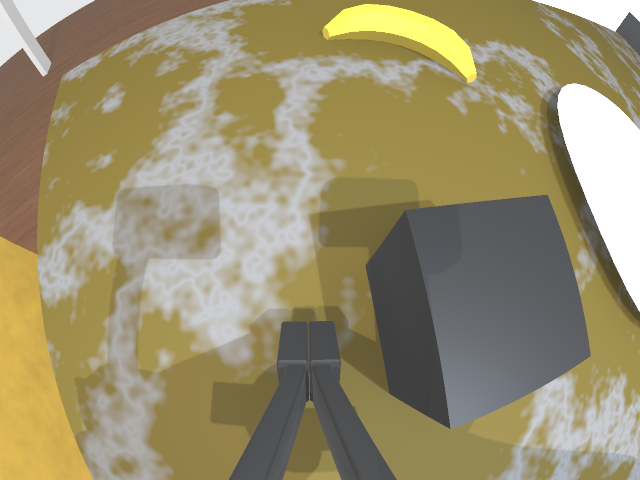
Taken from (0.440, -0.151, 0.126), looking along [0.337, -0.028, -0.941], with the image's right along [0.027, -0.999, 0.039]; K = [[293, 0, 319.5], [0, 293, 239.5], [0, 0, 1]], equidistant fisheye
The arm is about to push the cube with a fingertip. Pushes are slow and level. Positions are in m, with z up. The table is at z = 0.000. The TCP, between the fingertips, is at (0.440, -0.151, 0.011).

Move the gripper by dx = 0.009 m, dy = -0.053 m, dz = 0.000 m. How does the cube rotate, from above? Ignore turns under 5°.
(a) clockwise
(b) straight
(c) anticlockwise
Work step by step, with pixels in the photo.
The push goes from (308, 342) to (436, 319).
In the photo, it goes mostly right.
The center of mass is at (469, 308). Projected to the push's height, it's at (448, 313).
The push's line passes through the center of mass.
Pushing right, through the center of mass, slides it with almost no turn.
Answer: b

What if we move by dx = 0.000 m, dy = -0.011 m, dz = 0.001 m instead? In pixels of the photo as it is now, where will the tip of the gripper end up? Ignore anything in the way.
(337, 342)
